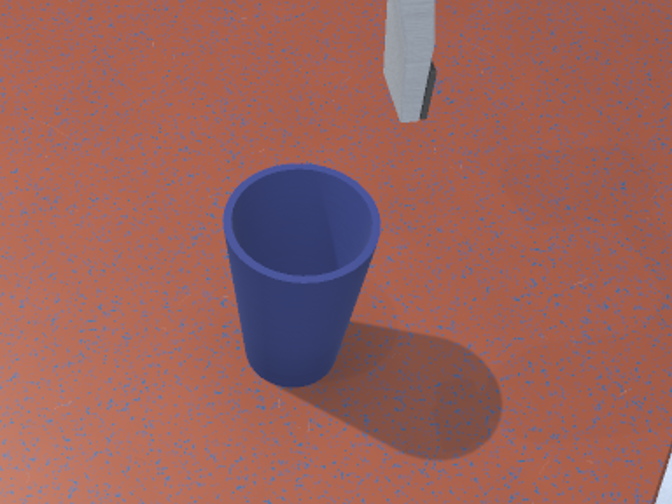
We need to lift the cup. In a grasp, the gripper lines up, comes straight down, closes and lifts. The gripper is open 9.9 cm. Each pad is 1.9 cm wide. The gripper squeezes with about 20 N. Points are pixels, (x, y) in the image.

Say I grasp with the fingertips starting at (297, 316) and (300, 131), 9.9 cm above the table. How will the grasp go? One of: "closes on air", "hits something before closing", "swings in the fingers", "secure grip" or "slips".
closes on air
